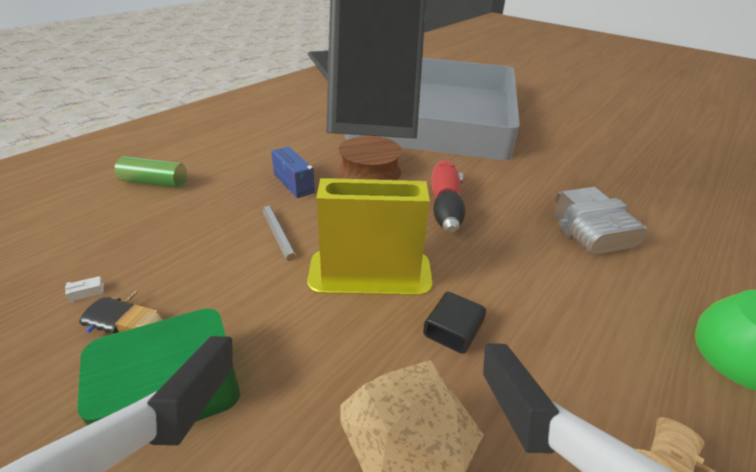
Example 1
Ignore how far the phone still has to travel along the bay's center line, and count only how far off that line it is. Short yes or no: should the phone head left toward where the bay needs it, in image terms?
No
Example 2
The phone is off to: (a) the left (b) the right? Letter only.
a
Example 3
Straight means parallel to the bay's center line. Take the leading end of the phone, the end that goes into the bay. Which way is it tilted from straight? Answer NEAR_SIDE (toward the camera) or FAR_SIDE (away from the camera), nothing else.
NEAR_SIDE
